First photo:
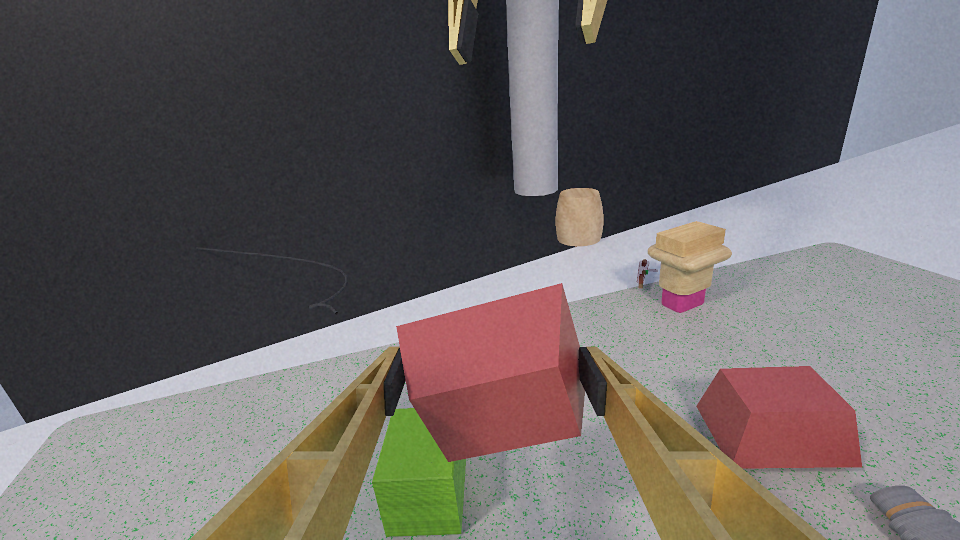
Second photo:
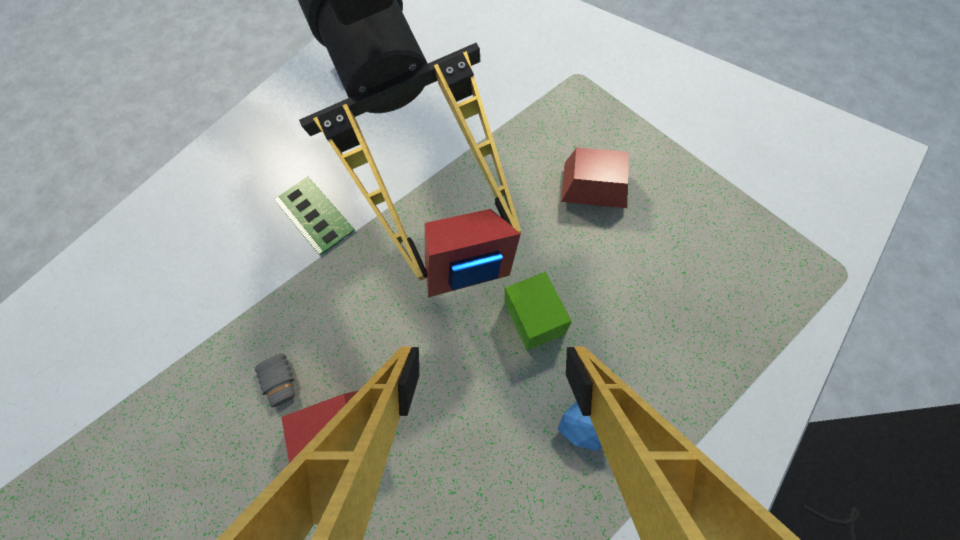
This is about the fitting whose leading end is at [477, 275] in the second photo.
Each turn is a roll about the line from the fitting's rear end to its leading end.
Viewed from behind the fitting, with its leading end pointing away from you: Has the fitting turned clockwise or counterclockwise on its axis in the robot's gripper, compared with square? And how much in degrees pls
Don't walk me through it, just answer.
counterclockwise, 18°
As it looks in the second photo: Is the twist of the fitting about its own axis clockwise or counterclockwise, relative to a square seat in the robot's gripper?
clockwise
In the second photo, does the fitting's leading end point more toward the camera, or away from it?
toward
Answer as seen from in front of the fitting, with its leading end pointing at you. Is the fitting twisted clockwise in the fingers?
yes
